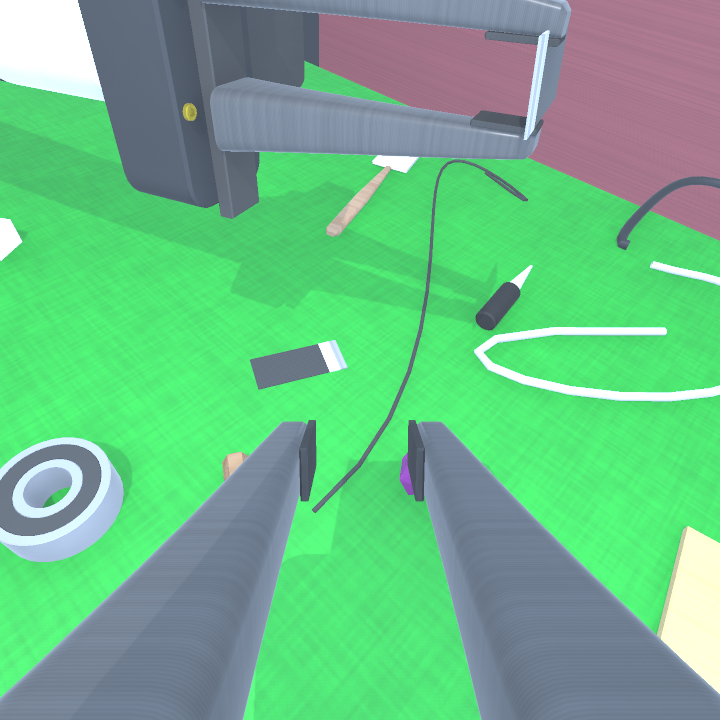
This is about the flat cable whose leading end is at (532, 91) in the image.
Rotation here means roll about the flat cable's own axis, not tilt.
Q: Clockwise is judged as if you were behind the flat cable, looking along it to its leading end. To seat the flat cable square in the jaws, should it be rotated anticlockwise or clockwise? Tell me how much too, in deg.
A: Anticlockwise, 5°

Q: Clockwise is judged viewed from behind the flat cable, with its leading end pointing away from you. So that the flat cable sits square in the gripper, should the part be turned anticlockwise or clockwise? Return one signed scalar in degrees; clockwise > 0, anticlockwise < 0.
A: -5

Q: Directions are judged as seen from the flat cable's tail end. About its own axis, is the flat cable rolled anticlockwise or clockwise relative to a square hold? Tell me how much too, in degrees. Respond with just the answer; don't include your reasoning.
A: Clockwise, 5°
